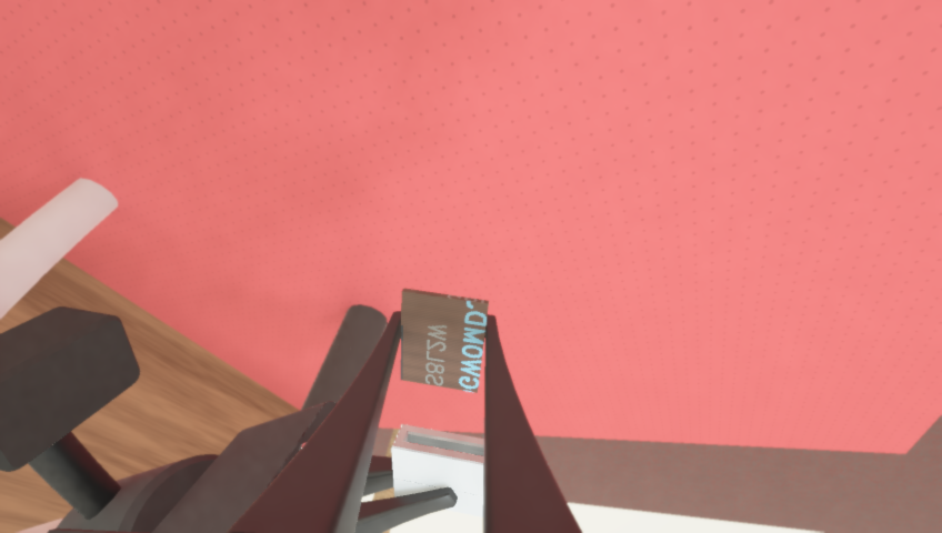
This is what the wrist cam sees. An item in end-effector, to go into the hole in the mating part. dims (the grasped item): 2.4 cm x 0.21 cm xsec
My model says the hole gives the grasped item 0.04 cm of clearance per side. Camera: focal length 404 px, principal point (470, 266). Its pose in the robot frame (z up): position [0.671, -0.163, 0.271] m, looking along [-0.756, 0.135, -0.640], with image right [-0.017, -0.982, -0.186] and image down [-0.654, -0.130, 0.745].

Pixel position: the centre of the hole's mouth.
(446, 443)

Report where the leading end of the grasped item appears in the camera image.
(439, 384)

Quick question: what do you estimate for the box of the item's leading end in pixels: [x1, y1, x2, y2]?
[400, 376, 478, 393]

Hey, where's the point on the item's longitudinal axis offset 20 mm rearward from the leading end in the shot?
(442, 331)

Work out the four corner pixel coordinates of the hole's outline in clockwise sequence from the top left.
(408, 432), (488, 447), (486, 455), (405, 440)

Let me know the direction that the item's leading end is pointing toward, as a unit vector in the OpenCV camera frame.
[-0.09, 0.89, 0.45]

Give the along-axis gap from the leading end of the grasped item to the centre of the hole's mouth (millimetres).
12.7 mm

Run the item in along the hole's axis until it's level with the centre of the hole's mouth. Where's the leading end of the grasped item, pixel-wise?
(439, 414)

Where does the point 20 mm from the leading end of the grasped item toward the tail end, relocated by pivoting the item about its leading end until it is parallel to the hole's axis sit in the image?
(439, 331)

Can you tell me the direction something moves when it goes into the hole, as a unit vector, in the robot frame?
[-0.92, -0.01, 0.39]

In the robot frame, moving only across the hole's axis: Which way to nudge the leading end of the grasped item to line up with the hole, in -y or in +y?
-y

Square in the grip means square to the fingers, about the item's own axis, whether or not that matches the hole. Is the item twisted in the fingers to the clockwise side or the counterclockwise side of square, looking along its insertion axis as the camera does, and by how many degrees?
the clockwise side, 6 degrees

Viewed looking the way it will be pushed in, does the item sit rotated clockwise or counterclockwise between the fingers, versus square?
clockwise

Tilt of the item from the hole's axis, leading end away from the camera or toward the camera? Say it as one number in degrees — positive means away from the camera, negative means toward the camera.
+1

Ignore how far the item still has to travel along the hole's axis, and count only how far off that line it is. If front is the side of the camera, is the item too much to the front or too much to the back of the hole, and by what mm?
Too much to the back, 11.1 mm.

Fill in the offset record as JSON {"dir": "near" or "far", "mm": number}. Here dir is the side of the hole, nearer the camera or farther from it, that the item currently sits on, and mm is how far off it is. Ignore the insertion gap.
{"dir": "far", "mm": 11.1}

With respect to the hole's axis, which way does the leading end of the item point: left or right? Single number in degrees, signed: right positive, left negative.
-2

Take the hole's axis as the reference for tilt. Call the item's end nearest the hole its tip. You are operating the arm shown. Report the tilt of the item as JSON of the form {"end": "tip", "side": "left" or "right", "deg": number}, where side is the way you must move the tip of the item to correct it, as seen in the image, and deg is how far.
{"end": "tip", "side": "right", "deg": 2}

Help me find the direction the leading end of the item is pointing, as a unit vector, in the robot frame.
[-0.92, 0.03, 0.39]

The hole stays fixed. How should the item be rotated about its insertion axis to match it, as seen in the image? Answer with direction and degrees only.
clockwise 2 degrees
